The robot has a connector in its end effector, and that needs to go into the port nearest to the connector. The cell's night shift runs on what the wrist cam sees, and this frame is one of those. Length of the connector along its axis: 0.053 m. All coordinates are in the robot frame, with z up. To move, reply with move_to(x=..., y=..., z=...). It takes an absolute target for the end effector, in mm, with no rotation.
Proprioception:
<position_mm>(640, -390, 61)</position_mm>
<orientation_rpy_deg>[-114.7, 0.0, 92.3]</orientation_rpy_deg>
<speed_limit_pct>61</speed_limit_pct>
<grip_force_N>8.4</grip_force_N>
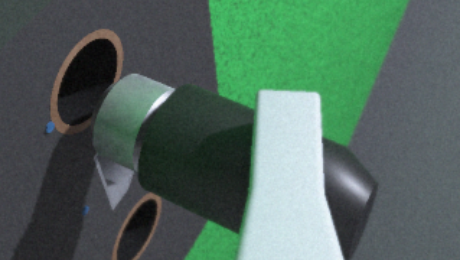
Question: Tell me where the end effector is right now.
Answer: (640, -390, 61)
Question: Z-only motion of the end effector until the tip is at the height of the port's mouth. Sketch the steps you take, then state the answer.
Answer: Now at (640, -390, 61)
Move by (0, 0, -4)
x: 640 + 0 = 640
y: -390 + 0 = -390
z: 61 - 4 = 57
Answer: move_to(x=640, y=-390, z=57)
